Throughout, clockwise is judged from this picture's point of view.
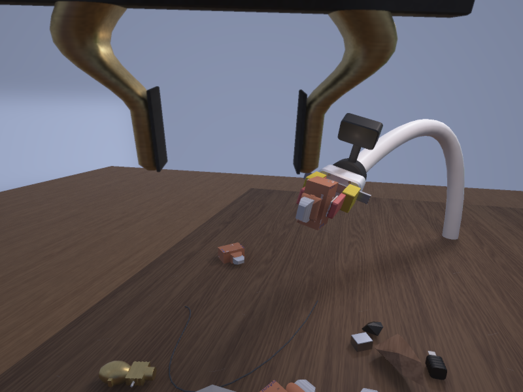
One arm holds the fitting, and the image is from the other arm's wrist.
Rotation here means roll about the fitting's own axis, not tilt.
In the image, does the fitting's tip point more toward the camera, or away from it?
Toward
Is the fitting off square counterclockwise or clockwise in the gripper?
Counterclockwise
